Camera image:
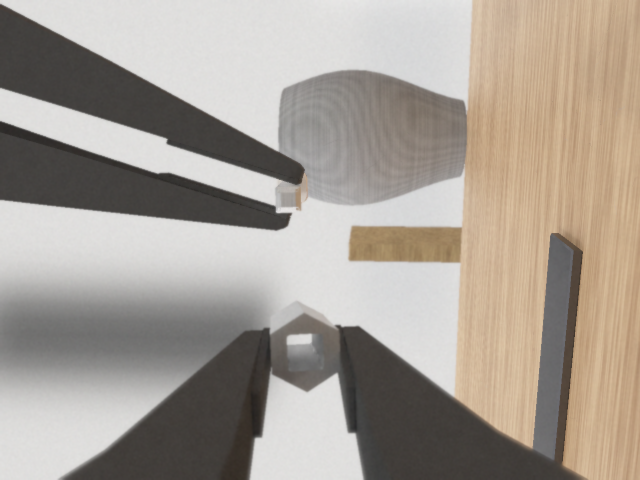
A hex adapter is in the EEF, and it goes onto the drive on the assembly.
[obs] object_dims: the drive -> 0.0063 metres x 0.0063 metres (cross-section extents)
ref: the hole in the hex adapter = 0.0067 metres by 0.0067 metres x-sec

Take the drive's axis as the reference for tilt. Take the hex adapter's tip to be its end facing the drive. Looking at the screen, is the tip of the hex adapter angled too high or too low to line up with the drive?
Too low
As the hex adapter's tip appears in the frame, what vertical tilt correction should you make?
Tip tilted up
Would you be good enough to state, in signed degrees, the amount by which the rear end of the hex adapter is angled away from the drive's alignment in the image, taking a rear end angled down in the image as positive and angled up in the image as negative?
-9°
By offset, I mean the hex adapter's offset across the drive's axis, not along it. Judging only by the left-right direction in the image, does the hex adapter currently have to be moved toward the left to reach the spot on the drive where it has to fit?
Yes
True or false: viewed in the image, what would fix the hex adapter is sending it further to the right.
False
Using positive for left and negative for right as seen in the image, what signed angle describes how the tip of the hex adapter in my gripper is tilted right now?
3°
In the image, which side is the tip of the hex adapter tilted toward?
Left
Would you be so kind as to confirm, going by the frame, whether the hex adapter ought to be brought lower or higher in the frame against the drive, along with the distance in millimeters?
Higher, 32 mm
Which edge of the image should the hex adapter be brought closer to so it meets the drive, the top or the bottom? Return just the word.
top
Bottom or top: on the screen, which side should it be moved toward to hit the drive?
top
